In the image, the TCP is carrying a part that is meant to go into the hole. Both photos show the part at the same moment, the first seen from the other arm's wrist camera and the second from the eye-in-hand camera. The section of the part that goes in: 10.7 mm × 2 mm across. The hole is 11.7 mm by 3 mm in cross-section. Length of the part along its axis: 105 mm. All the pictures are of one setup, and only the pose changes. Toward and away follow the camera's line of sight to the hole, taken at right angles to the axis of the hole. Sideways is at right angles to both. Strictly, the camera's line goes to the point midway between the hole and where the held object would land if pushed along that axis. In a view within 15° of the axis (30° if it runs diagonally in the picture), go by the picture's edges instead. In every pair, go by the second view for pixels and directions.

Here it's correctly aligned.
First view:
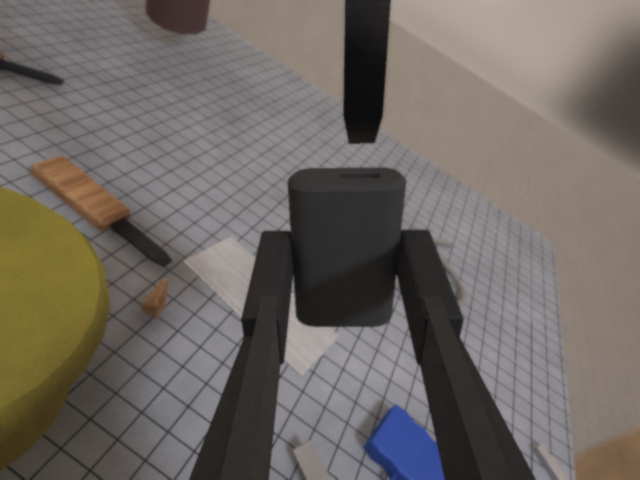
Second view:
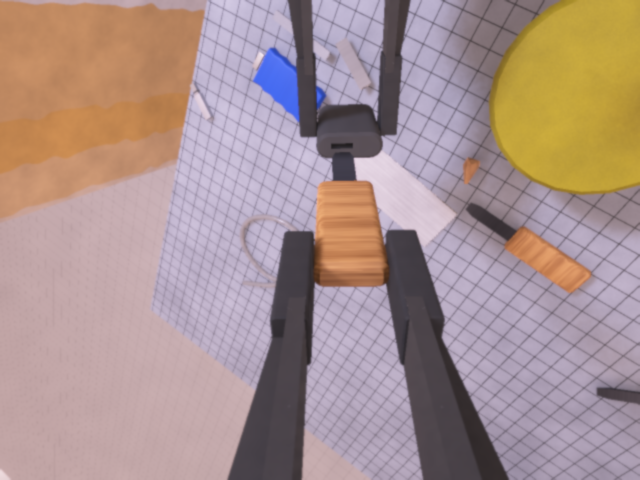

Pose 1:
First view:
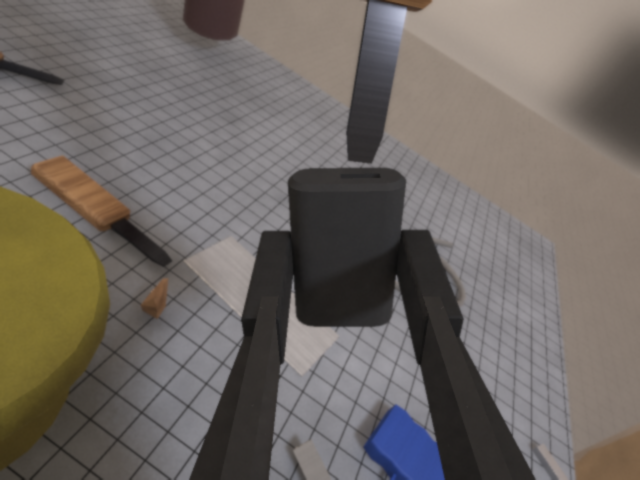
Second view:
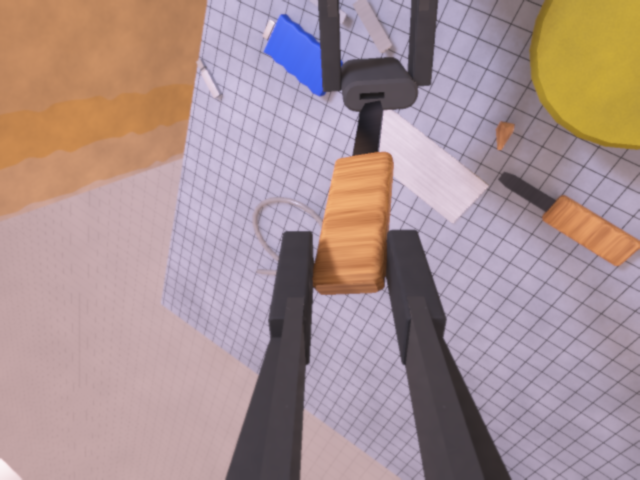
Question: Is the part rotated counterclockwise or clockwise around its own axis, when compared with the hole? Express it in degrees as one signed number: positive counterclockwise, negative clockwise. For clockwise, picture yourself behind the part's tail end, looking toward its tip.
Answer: 13

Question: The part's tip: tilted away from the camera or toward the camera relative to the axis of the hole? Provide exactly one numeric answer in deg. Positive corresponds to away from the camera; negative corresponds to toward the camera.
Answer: -13

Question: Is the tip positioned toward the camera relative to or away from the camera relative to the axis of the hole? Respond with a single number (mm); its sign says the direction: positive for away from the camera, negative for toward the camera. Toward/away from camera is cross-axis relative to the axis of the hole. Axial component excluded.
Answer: 2
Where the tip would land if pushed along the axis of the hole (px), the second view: (372,100)
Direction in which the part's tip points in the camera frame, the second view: [0.17, -0.76, 0.63]

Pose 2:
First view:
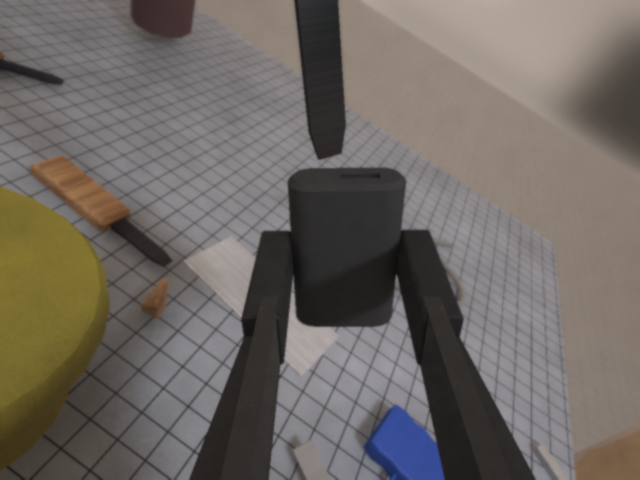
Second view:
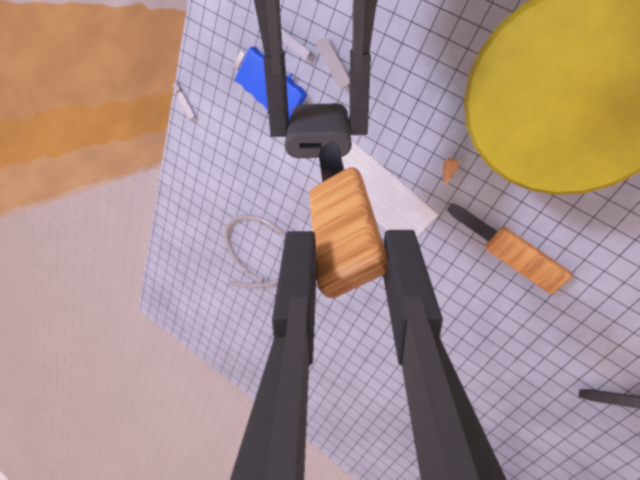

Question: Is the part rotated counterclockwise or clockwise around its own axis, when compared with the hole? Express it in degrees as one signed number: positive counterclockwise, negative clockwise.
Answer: 30

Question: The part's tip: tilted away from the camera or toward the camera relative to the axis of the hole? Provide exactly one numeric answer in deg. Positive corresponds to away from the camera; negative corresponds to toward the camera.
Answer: -3

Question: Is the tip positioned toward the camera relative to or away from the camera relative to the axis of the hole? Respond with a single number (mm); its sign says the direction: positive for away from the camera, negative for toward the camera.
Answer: -4
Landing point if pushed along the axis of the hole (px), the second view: (327,139)
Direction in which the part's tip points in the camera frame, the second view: [-0.05, -0.58, 0.81]

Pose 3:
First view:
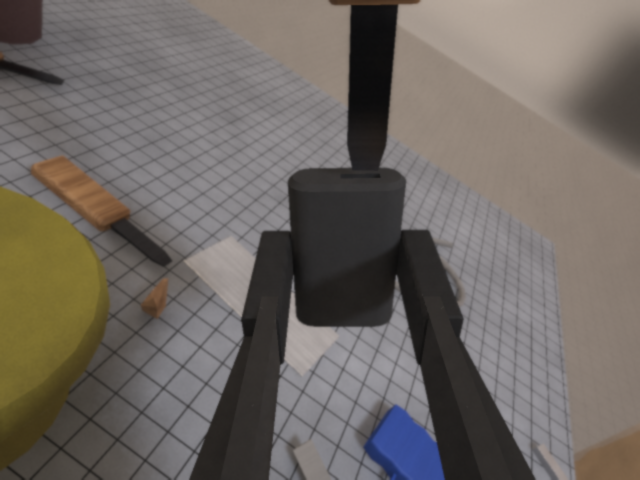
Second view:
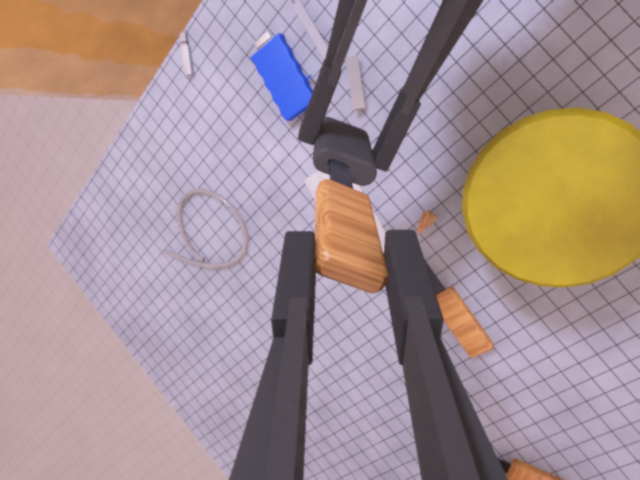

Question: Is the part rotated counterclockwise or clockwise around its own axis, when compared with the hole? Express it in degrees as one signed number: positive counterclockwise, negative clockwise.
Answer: -3

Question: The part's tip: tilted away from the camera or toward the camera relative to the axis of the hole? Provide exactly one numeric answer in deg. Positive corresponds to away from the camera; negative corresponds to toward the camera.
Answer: 3

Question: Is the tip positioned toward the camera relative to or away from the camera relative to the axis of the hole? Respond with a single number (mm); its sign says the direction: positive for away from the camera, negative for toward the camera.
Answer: -3
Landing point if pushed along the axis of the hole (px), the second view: (338,159)
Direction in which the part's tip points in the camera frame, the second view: [0.01, -0.50, 0.87]
